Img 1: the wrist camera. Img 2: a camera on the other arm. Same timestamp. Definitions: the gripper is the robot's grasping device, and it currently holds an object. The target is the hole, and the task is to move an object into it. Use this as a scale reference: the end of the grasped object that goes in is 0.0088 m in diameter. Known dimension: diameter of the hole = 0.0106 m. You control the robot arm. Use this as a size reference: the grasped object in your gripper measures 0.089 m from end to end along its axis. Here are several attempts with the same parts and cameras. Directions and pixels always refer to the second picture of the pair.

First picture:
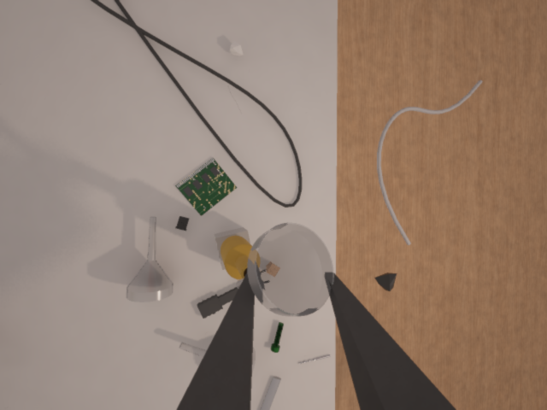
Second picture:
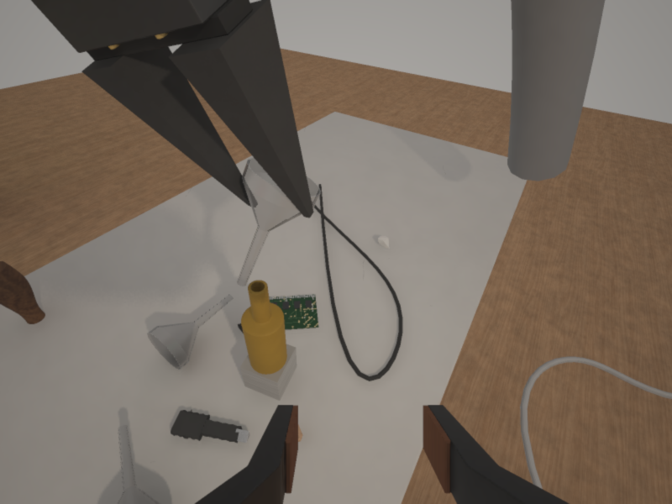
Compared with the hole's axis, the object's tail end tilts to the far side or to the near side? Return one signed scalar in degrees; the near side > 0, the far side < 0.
-5
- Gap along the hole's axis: 5 mm

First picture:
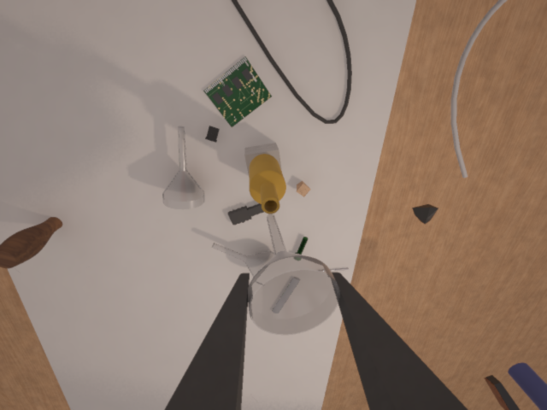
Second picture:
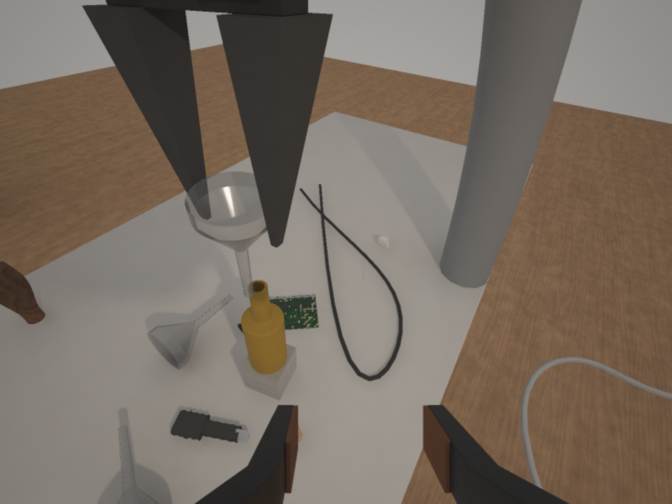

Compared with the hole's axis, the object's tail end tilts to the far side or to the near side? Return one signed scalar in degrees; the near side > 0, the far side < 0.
5
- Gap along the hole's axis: 1 mm
